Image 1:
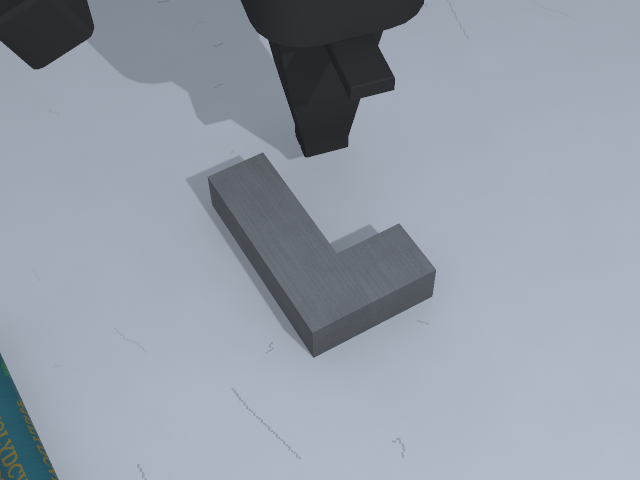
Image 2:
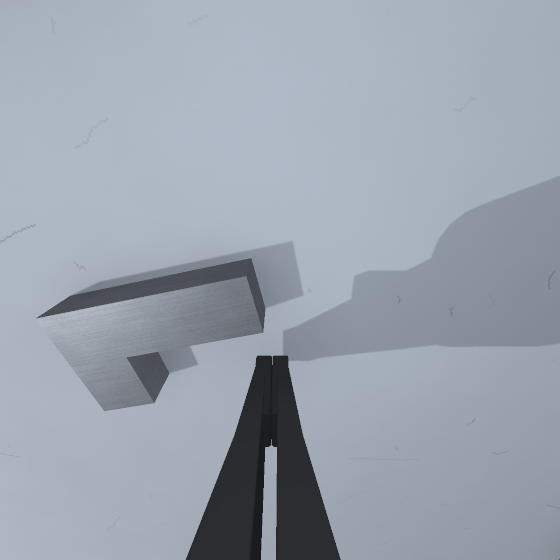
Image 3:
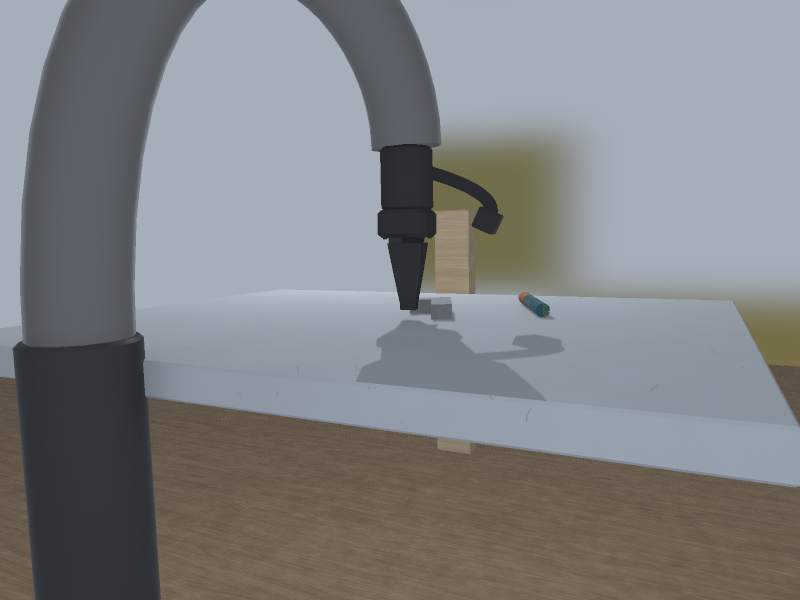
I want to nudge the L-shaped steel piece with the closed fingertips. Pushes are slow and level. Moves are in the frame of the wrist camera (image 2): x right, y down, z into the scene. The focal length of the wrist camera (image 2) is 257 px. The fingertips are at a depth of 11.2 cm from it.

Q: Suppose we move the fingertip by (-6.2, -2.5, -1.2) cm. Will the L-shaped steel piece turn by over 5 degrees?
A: Yes.

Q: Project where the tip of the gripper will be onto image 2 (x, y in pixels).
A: (110, 318)

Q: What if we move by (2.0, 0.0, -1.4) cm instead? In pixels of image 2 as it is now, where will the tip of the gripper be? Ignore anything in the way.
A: (323, 384)
